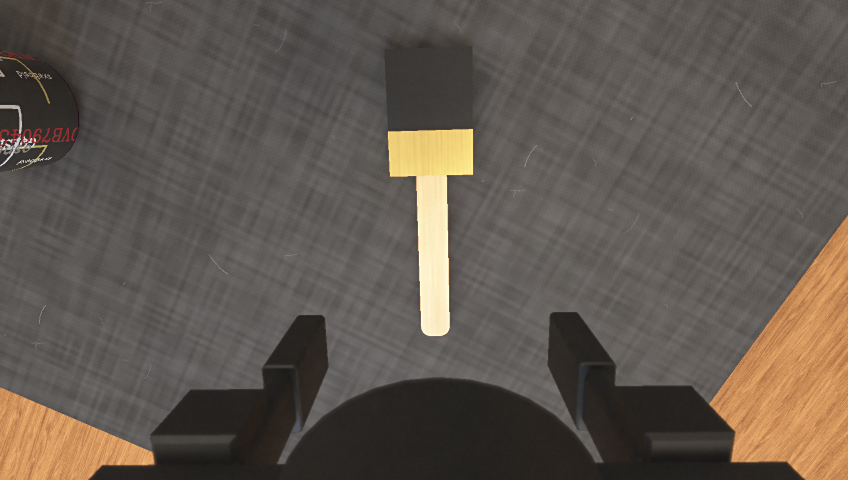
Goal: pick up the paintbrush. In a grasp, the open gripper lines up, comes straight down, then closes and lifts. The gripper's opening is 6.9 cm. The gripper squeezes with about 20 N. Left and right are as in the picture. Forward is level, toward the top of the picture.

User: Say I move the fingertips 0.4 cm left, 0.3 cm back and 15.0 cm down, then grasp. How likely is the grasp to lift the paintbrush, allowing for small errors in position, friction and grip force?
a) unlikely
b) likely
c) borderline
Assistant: c

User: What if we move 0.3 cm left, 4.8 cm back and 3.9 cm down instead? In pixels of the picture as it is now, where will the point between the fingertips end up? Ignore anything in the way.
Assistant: (427, 407)

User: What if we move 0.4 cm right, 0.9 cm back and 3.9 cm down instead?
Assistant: (446, 318)

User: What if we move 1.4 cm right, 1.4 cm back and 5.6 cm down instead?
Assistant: (467, 314)

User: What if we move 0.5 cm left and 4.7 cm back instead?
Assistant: (421, 470)

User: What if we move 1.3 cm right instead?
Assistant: (480, 341)

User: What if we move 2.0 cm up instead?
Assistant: (437, 373)

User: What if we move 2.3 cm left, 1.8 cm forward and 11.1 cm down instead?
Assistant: (391, 214)

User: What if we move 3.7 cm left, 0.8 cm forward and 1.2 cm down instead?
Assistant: (325, 301)
